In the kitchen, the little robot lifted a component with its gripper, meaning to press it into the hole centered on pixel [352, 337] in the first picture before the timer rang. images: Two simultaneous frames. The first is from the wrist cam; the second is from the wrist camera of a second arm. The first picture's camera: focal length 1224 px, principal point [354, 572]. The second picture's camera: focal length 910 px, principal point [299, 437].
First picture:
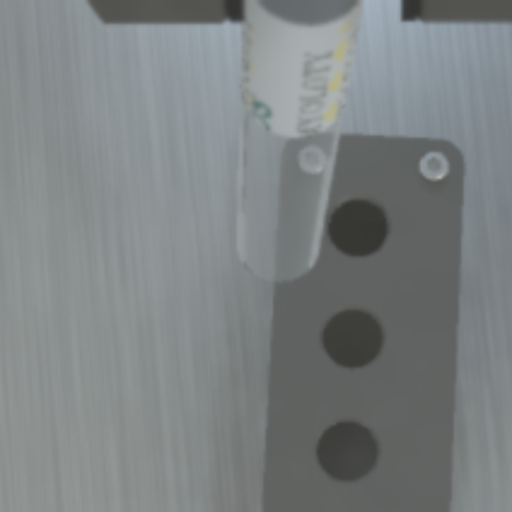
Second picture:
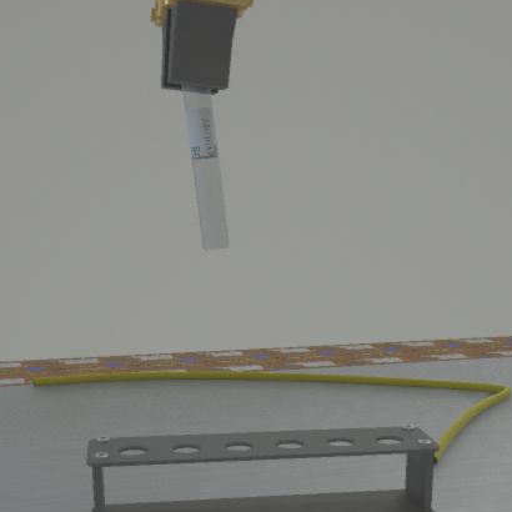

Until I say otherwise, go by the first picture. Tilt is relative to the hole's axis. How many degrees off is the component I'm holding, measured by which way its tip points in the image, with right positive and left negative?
-5°

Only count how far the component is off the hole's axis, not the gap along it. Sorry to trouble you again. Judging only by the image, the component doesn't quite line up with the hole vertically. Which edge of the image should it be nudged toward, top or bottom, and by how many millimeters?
Top, 11 mm

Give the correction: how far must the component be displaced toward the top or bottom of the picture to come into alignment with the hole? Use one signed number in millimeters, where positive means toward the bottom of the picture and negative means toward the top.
-11 mm

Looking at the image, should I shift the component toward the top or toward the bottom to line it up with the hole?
Shift it toward the top of the image.

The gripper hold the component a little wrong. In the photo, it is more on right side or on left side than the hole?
Left side

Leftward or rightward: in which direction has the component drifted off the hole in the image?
Leftward

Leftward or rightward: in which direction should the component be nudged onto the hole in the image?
Rightward

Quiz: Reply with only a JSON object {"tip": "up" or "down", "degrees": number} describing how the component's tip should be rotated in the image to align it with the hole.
{"tip": "up", "degrees": 6}

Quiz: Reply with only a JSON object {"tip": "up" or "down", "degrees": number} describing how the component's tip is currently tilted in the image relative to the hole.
{"tip": "down", "degrees": 6}
